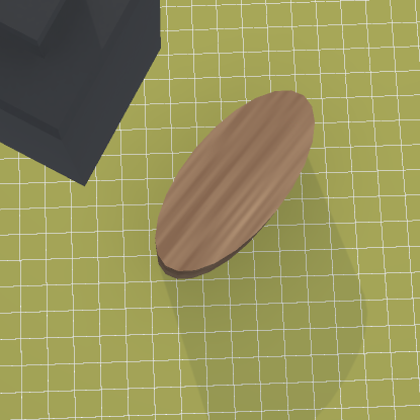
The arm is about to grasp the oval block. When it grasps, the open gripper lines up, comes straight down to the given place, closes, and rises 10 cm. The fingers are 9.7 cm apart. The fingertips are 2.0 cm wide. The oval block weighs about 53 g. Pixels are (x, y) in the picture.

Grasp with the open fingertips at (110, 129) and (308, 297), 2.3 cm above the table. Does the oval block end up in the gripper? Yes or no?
Yes
